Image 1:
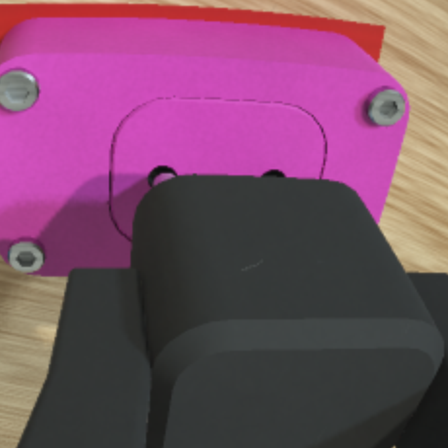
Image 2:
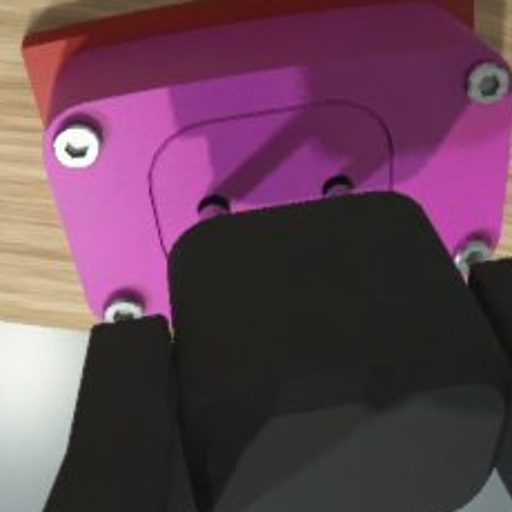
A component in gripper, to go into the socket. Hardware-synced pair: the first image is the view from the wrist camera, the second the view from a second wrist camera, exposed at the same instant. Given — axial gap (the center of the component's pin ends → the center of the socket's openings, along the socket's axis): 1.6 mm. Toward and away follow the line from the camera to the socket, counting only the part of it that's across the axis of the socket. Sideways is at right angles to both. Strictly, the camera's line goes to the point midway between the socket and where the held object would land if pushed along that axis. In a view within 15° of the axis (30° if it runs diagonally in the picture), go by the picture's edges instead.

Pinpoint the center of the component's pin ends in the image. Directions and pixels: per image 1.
[222, 184]

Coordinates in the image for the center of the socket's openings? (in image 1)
[218, 180]

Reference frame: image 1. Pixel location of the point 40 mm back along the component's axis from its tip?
[280, 361]

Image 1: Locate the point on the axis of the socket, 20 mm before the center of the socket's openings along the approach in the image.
[243, 250]

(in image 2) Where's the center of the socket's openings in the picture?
[276, 198]

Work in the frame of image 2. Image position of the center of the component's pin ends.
[276, 205]

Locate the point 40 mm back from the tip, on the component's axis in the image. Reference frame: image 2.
[340, 409]

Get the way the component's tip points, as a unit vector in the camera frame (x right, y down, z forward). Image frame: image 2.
[0.00, -0.67, 0.74]

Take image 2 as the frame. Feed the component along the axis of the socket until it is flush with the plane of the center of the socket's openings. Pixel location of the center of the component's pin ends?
[274, 199]

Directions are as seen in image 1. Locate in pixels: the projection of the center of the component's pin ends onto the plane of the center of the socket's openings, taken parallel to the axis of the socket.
[220, 179]
